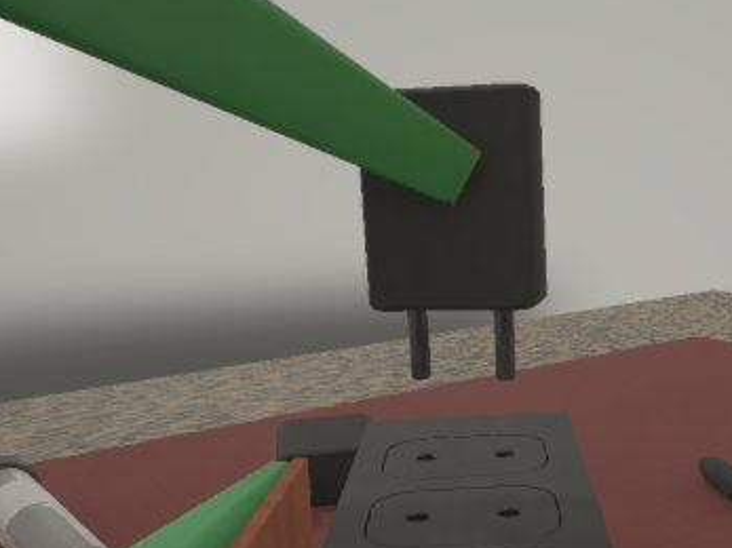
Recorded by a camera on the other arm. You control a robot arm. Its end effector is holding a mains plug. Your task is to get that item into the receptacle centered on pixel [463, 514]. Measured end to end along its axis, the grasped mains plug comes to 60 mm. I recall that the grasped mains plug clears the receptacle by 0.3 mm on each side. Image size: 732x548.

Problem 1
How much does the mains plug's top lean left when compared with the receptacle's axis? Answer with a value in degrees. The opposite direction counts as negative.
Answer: 0
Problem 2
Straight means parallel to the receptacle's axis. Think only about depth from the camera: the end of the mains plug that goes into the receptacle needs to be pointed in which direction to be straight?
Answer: Away from the camera
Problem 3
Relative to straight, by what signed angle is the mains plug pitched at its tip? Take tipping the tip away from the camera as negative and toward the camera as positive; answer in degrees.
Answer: +2°
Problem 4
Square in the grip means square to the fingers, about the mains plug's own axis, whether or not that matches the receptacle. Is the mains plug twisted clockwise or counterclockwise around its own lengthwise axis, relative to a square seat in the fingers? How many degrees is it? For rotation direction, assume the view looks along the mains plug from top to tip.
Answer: 15° clockwise
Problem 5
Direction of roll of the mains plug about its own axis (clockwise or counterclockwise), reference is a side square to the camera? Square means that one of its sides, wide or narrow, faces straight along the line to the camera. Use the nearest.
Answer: clockwise
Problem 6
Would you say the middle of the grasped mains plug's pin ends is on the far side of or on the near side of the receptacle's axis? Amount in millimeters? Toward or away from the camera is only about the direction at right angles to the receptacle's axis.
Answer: 14.3 mm to the far side
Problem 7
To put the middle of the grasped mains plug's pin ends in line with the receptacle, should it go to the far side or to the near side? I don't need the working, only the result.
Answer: near side
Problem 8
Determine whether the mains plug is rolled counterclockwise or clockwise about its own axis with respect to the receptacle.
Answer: clockwise
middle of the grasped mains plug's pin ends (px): (463, 378)
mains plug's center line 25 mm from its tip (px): (457, 263)
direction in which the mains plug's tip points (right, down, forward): [0.04, 0.98, 0.20]
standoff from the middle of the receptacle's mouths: 25.6 mm
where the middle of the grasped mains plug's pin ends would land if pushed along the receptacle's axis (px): (469, 490)
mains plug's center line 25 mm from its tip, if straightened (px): (457, 263)
